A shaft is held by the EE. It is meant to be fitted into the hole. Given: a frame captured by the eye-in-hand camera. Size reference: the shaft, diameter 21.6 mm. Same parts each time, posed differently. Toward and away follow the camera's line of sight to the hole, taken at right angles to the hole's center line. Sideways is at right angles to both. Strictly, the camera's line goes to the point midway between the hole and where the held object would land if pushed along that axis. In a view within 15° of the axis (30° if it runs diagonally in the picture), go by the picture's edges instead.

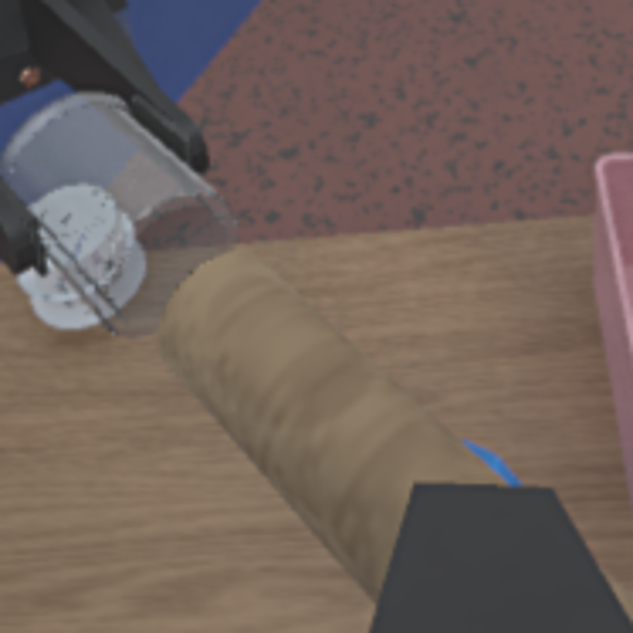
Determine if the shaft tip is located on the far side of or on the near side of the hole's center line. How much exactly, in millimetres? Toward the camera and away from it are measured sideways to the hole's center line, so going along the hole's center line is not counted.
0 mm

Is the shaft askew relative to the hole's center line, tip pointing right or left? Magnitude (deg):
0.0 degrees

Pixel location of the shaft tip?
(207, 302)

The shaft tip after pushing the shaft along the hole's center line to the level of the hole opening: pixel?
(170, 265)

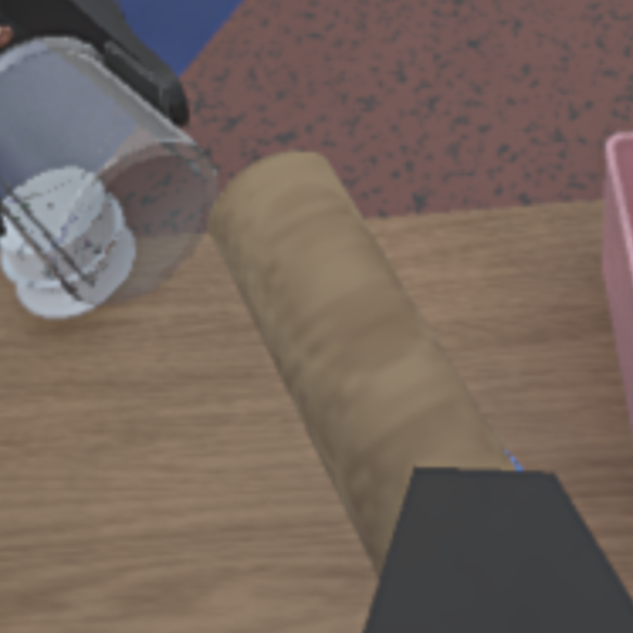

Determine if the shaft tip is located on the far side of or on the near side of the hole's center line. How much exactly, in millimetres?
far side, 9 mm

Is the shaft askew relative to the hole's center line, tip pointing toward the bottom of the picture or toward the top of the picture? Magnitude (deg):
up, 18.3 degrees

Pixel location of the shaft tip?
(265, 188)

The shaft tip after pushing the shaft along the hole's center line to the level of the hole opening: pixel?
(239, 167)

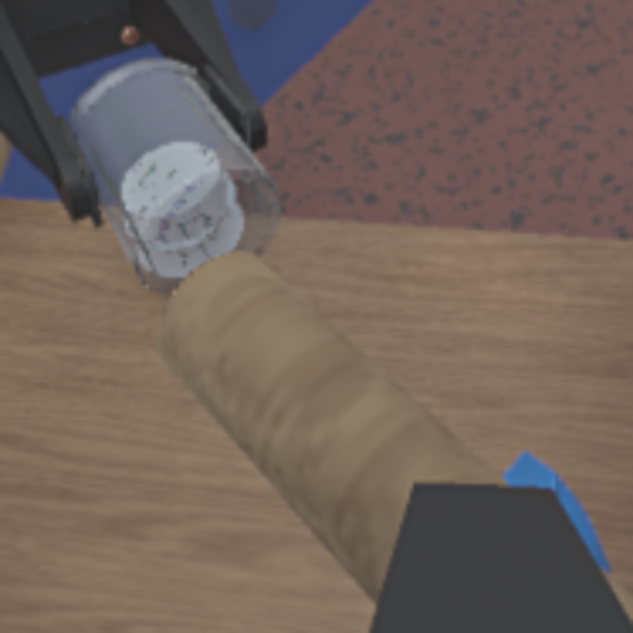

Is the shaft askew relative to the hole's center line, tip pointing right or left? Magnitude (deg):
left, 10.8 degrees

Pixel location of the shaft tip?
(207, 302)

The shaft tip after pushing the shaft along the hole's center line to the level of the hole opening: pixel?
(176, 250)

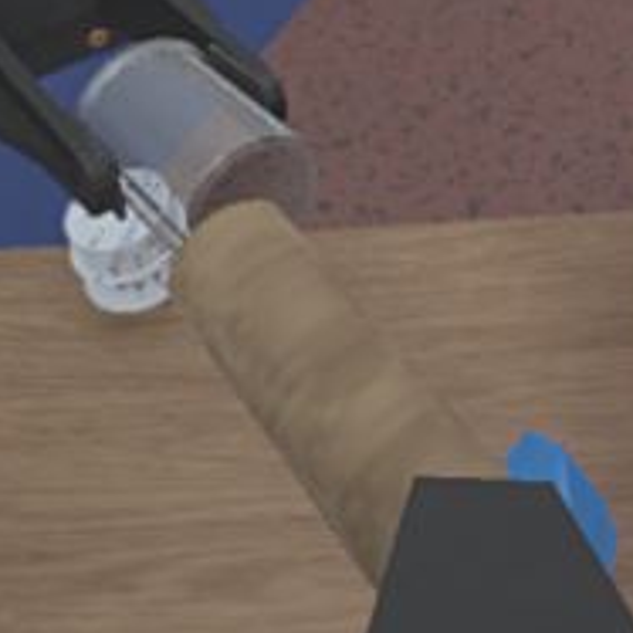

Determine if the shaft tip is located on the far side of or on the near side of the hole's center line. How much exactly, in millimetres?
near side, 4 mm

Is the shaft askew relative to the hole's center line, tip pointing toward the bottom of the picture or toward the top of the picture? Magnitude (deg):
up, 5.9 degrees

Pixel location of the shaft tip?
(219, 244)

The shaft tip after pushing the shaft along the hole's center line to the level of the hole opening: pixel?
(208, 234)

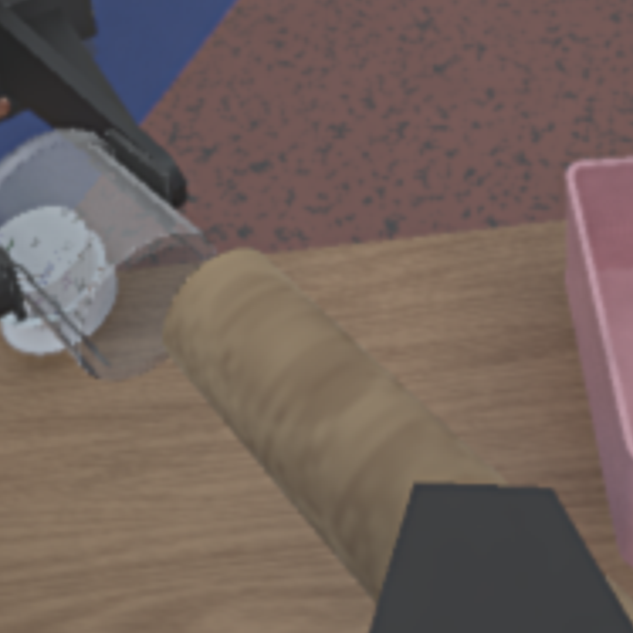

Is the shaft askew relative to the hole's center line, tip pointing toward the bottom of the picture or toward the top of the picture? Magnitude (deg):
up, 3.4 degrees

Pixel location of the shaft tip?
(212, 299)

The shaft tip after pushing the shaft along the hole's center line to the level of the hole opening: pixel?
(178, 268)

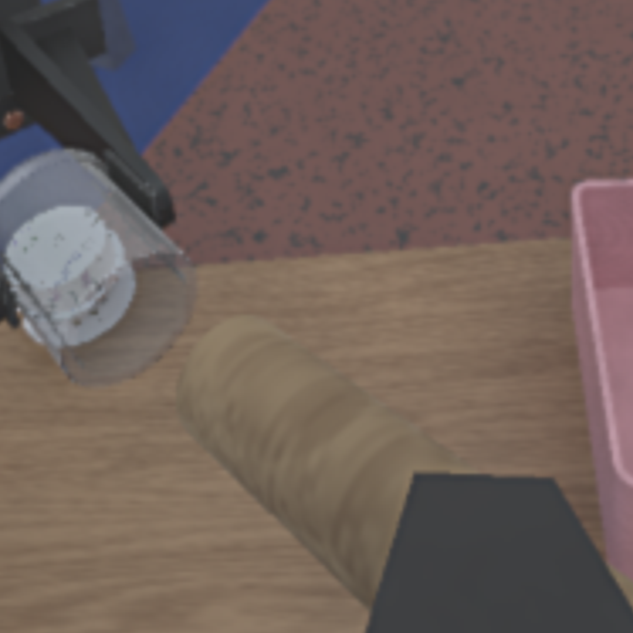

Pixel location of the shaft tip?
(225, 372)

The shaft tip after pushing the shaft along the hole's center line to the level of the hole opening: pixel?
(160, 301)

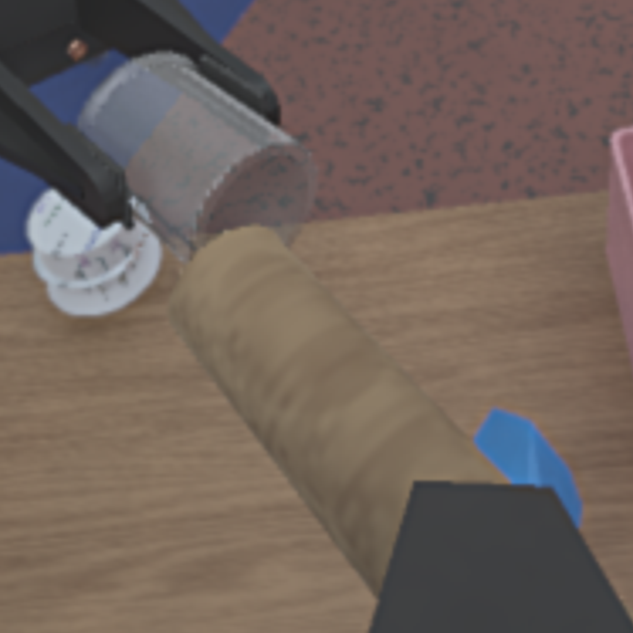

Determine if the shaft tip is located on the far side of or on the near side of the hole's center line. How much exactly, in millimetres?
near side, 6 mm

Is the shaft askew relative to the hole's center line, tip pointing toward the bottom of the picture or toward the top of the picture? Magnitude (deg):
up, 6.3 degrees

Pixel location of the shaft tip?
(219, 273)

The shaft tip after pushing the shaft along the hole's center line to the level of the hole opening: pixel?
(199, 255)

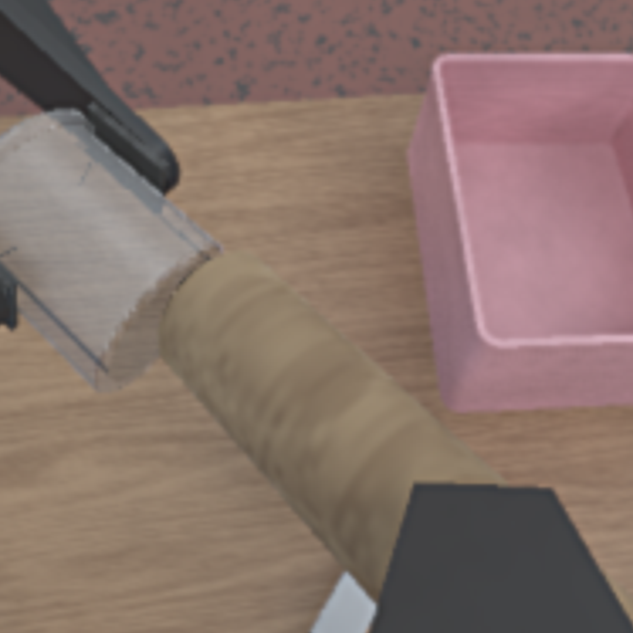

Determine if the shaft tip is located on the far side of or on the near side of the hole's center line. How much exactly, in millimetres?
far side, 2 mm

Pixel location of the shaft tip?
(207, 302)

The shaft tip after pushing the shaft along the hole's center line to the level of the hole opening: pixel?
(193, 290)
